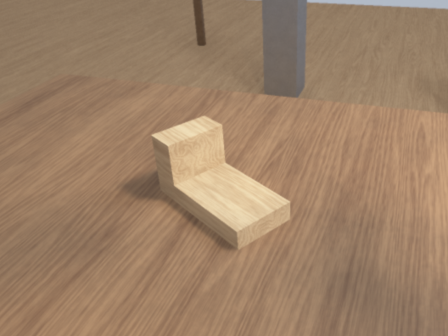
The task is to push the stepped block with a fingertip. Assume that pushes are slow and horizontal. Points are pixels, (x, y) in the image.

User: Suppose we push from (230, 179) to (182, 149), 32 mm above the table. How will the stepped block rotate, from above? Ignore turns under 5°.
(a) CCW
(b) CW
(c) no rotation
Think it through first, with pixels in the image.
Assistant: In the image, it goes mostly left.
The center of mass is at (210, 179). Projected to the push's height, it's at (208, 165).
The push's line passes through the center of mass.
Pushing left, through the center of mass, slides it with almost no turn.
Answer: c
